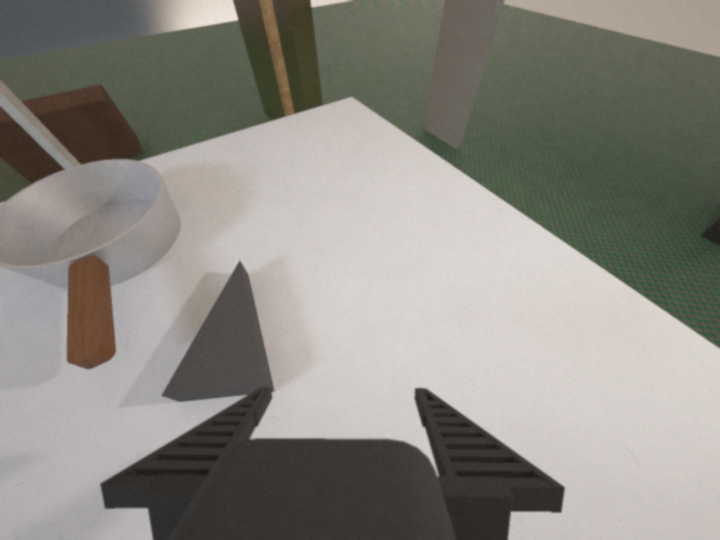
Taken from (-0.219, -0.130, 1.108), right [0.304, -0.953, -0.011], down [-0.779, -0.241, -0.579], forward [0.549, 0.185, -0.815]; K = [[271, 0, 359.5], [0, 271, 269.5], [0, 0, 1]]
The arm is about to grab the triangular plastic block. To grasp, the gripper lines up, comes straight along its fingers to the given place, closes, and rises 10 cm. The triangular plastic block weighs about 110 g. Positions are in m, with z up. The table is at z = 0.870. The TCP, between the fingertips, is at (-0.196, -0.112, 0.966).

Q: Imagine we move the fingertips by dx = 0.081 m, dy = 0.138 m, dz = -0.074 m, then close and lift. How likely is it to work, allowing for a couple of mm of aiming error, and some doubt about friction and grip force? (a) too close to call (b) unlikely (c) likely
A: a

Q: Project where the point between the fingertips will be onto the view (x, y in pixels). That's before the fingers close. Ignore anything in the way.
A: (241, 276)

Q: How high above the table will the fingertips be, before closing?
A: 0.022 m

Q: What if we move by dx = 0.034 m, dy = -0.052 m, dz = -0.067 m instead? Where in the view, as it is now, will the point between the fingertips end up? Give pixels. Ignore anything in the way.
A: (433, 386)

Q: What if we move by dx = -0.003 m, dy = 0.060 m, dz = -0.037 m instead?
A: (255, 380)

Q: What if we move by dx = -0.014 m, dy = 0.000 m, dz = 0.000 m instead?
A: (332, 424)
